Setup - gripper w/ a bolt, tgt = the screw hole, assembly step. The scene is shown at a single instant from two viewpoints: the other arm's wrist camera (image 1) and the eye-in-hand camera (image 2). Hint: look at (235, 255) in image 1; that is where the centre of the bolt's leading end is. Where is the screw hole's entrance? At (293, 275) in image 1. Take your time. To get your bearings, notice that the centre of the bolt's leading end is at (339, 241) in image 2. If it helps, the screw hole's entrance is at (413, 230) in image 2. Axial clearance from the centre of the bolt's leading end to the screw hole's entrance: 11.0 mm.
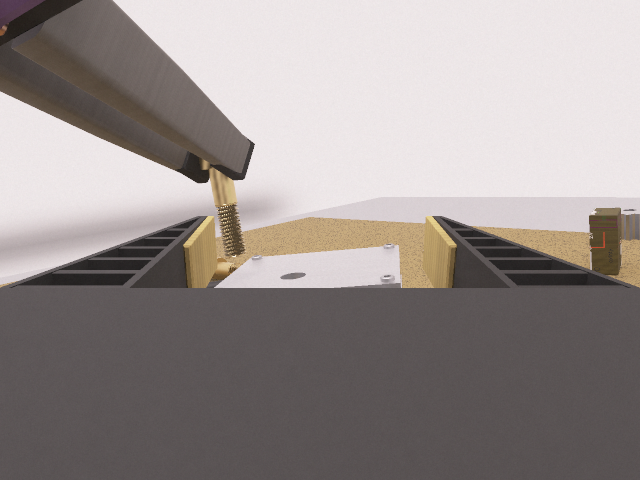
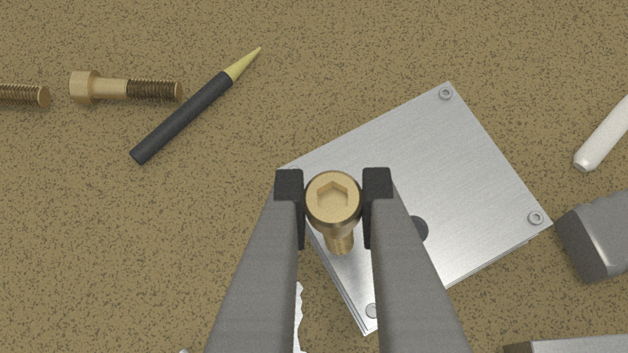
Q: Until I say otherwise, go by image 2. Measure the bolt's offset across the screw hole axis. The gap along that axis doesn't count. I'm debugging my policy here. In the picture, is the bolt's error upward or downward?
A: Downward
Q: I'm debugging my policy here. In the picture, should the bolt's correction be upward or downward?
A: Upward
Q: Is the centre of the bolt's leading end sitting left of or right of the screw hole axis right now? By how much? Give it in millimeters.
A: left, 31 mm
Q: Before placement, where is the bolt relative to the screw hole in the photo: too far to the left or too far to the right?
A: It's too far to the left.
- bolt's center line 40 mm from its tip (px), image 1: (221, 179)
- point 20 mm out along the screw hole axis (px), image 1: (287, 236)
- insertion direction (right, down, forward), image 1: [0.12, 0.98, 0.18]
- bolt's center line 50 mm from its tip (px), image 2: (333, 204)
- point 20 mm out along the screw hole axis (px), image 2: (420, 216)
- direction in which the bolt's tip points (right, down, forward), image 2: [0.08, 0.34, 0.94]
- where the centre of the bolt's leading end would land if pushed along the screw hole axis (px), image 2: (339, 247)
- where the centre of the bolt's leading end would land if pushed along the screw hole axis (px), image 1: (238, 276)
